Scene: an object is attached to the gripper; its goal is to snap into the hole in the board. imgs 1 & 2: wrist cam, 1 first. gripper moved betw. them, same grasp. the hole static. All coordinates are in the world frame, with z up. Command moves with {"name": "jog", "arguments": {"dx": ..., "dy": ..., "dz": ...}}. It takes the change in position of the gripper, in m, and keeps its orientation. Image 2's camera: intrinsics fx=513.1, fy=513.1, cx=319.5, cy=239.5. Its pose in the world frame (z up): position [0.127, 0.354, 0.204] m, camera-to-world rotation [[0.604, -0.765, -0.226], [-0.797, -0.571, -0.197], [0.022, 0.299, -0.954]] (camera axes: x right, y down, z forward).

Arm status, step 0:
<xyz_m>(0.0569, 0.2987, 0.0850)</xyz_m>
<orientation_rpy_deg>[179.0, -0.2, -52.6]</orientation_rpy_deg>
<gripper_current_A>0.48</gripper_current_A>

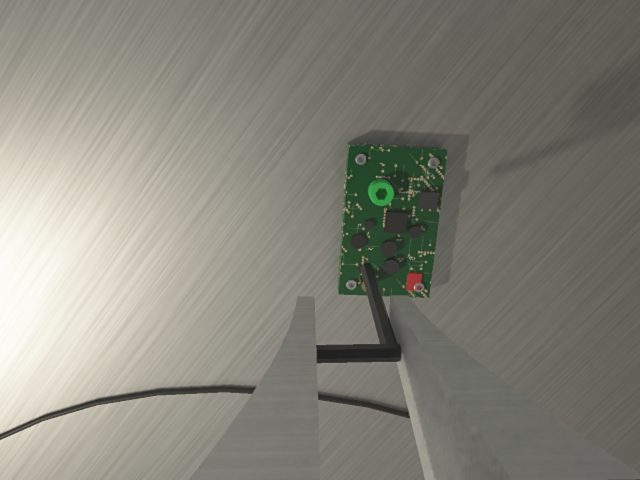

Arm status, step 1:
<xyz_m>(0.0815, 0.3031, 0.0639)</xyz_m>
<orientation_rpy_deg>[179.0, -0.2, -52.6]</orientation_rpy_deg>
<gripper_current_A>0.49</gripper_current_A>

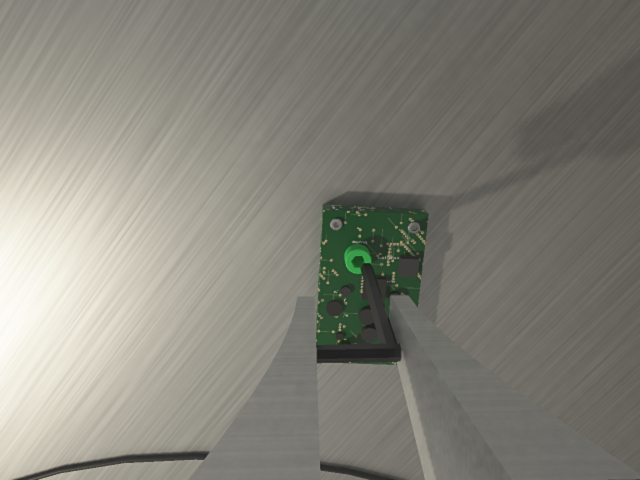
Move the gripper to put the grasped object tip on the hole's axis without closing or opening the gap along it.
{"name": "jog", "arguments": {"dx": -0.0023, "dy": 0.0005, "dz": 0.0000}}
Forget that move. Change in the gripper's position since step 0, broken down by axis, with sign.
(0.0246, 0.0044, -0.0211)
